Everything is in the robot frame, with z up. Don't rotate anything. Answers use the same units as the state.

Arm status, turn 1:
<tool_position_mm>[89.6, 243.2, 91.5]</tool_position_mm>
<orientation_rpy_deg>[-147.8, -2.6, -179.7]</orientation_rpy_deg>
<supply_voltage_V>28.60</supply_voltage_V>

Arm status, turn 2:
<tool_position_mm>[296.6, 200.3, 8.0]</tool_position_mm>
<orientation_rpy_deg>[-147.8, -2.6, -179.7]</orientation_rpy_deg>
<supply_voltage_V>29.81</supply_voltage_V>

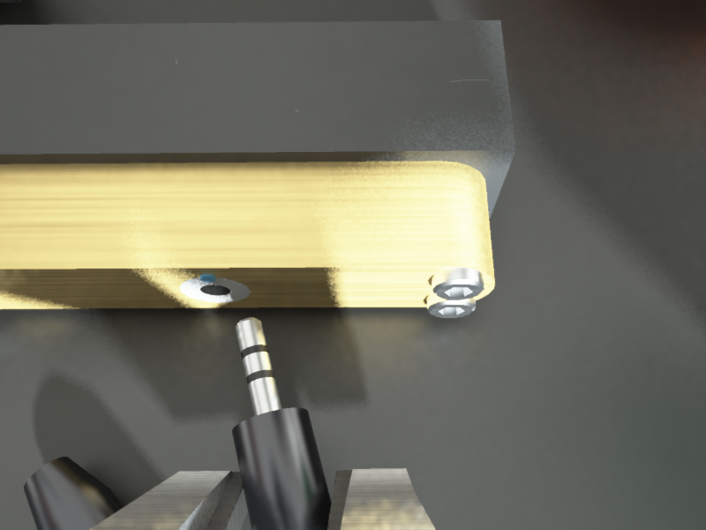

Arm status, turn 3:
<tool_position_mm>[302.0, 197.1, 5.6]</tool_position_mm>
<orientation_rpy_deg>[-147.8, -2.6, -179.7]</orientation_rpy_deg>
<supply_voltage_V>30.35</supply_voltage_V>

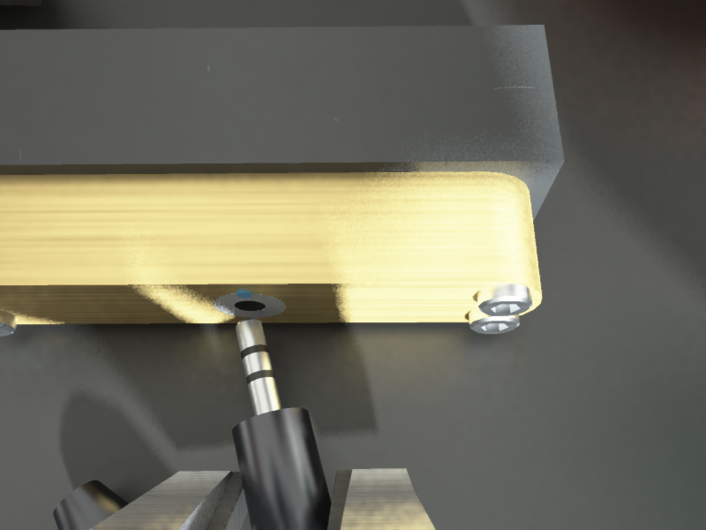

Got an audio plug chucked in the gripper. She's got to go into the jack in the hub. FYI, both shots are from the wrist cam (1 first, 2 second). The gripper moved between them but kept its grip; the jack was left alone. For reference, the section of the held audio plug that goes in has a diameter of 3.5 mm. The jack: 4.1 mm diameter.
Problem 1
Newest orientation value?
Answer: [-147.8, -2.6, -179.7]

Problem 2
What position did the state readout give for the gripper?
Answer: [302.0, 197.1, 5.6]
